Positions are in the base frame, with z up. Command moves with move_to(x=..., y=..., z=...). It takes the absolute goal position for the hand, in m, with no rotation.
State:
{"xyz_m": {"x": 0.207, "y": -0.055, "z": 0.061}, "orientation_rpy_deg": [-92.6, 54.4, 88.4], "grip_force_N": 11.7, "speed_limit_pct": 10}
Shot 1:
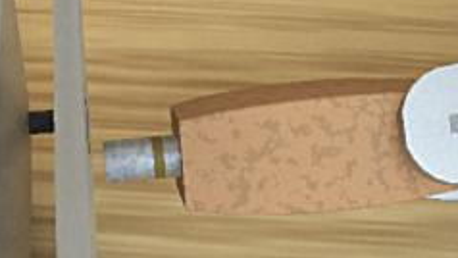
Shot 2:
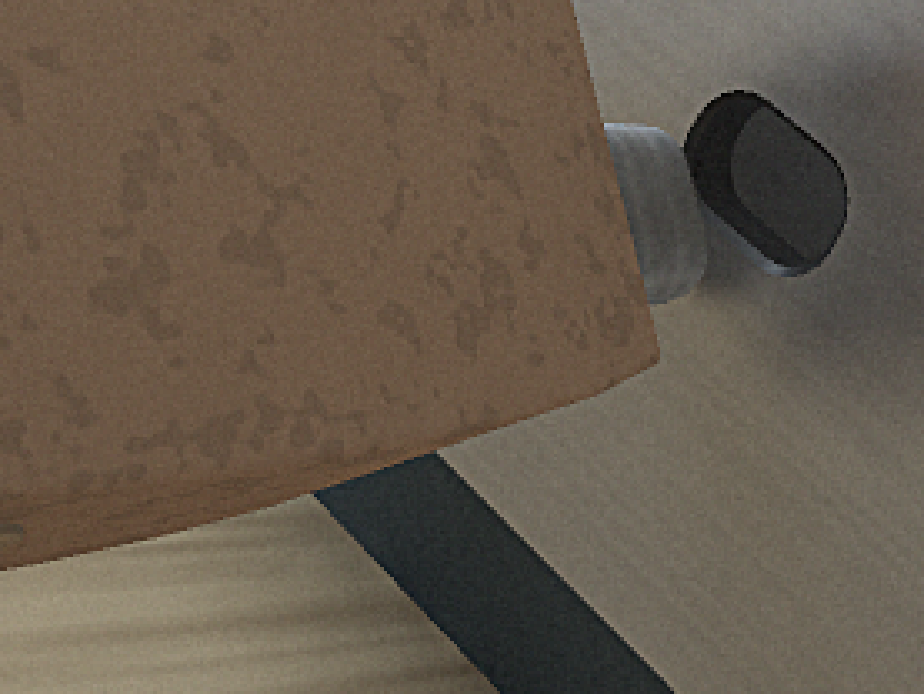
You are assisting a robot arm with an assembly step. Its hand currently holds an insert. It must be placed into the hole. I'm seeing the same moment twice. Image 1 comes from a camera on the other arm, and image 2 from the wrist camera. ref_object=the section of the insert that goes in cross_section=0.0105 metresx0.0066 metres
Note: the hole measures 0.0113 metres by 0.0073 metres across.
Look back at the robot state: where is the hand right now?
{"x": 0.207, "y": -0.055, "z": 0.061}
